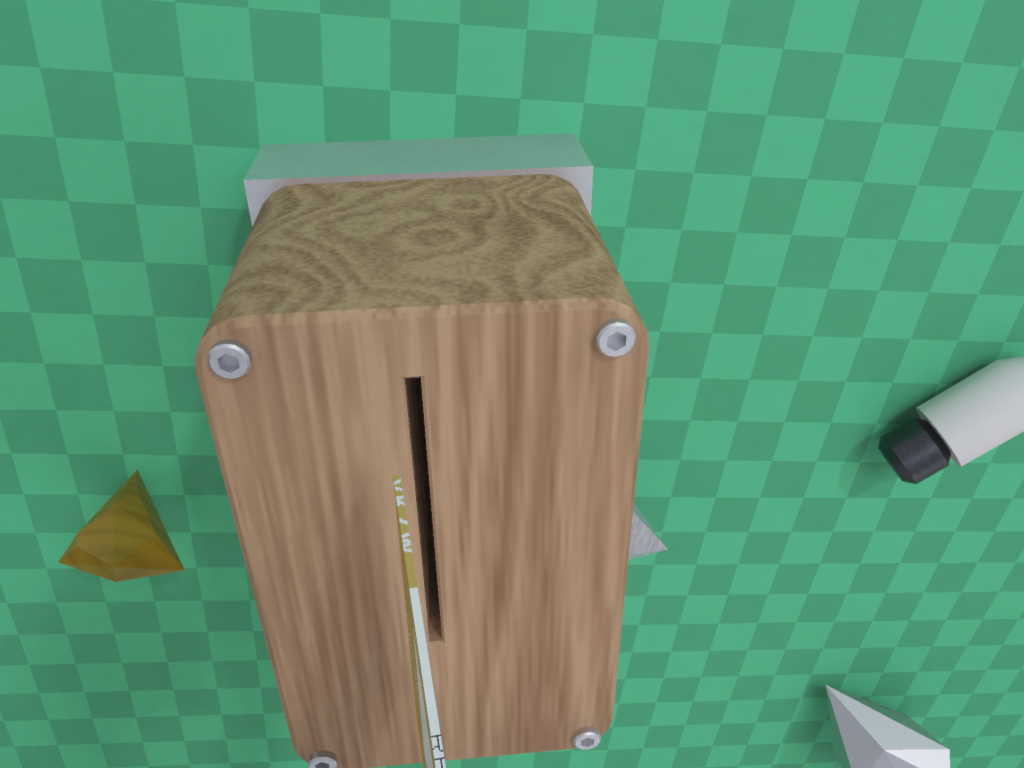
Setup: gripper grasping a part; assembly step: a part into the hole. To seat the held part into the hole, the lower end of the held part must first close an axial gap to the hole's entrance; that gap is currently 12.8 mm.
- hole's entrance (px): (425, 526)
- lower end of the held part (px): (408, 605)
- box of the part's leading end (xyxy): [393, 481, 420, 700]
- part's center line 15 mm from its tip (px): (421, 696)
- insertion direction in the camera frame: [-0.09, -0.54, 0.83]
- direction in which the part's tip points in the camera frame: [-0.21, -0.61, 0.76]
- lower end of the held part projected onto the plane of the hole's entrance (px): (409, 545)
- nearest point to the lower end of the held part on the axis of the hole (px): (426, 586)
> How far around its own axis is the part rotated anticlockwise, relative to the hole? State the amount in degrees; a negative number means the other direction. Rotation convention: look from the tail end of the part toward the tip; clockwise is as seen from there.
-0.8
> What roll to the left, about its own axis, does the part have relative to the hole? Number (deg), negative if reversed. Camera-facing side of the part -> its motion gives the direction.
-0.8
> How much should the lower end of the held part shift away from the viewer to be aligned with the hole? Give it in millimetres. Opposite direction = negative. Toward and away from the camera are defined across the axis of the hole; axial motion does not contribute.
-3.9
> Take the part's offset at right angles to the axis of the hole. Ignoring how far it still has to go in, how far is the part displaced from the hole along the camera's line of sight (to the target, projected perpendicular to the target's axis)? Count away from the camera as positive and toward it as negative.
+3.9 mm
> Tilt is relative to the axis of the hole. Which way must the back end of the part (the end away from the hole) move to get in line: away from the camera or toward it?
Toward it
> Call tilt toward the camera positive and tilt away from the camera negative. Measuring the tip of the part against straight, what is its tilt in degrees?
+5.0°
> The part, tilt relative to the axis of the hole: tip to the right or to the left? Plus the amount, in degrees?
left, 7.1 degrees
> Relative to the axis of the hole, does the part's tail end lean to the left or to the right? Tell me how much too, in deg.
right, 7.1 degrees
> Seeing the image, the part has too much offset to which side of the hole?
The left
